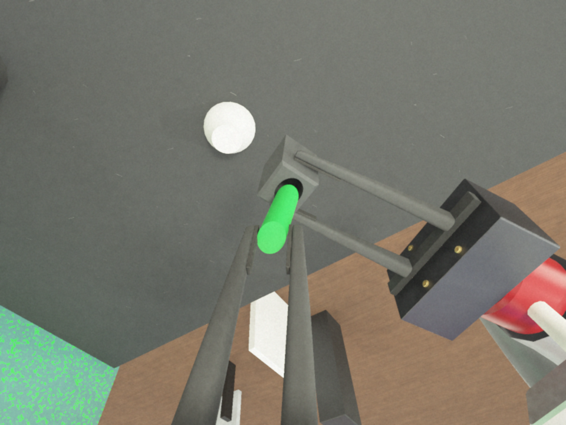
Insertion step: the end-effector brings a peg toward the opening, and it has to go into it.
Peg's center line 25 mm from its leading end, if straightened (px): (284, 219)
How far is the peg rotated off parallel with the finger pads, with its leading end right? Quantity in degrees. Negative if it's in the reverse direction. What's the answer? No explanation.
6
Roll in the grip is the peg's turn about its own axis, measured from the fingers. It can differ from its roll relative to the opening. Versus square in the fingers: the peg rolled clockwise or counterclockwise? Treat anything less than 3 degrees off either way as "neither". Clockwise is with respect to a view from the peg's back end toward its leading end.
Clockwise
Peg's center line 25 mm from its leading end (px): (279, 215)
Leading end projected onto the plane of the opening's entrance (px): (286, 197)
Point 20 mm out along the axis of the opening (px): (287, 208)
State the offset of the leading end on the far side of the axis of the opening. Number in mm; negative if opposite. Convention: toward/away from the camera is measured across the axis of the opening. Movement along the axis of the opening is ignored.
3.3
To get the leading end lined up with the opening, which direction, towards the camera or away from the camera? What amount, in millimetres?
3.3 mm towards
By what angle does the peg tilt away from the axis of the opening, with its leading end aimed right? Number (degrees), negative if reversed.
7
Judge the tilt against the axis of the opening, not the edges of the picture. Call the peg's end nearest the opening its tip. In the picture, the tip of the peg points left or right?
right
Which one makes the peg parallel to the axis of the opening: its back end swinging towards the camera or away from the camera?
Away
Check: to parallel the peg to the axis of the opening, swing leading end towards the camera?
Yes
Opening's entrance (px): (288, 192)
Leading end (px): (286, 198)
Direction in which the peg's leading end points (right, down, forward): [0.16, -0.43, 0.89]
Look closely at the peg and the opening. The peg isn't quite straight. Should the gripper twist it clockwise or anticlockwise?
clockwise
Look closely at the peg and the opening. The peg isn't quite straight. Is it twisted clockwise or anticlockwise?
anticlockwise
